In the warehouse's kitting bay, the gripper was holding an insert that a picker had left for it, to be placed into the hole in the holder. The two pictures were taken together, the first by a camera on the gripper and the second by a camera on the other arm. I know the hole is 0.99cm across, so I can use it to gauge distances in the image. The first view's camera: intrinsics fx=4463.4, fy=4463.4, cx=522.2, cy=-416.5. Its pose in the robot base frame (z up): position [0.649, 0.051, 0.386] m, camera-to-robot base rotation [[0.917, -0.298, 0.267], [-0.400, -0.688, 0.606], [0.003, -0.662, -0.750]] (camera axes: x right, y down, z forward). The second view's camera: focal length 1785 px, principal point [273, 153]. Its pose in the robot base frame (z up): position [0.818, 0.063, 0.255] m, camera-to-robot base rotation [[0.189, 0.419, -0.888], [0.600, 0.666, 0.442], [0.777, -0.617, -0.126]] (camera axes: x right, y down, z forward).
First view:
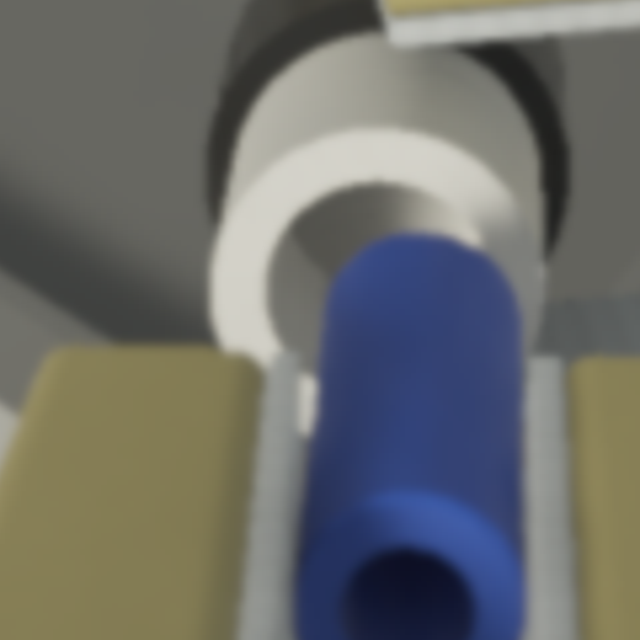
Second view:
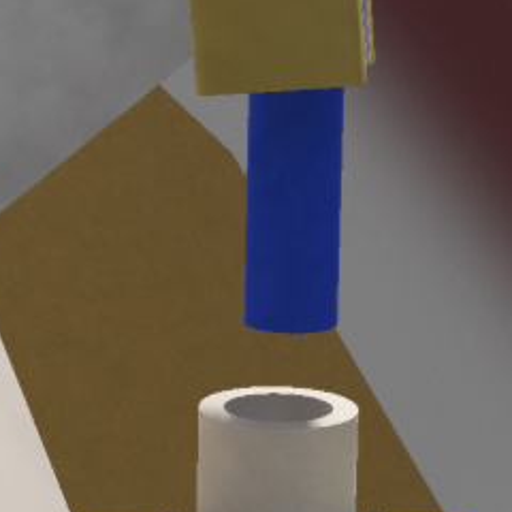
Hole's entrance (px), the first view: [378, 290]
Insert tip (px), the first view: [422, 327]
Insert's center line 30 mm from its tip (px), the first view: [408, 596]
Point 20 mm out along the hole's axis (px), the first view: [364, 447]
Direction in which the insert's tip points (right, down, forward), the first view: [-0.01, -0.15, 0.99]
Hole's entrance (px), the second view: [278, 407]
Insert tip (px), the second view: [290, 322]
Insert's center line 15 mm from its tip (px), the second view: [294, 153]
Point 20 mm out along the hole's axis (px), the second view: [283, 186]
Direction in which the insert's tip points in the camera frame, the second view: [-0.02, 0.99, 0.12]
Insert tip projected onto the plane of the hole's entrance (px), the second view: [288, 413]
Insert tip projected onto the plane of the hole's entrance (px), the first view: [425, 268]
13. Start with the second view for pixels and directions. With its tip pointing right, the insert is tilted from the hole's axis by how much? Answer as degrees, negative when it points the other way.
0
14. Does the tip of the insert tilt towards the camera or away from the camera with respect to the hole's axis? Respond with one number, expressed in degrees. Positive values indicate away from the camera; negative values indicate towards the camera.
0
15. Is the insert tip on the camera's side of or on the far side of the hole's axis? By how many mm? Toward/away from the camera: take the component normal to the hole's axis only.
Camera's side, 2 mm
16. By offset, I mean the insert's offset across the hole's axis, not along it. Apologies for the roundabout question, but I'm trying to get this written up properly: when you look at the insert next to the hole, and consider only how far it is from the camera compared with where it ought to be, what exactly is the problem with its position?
It's too close to the camera
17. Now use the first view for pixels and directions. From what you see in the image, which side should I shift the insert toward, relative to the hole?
The left
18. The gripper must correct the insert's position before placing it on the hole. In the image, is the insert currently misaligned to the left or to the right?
To the right
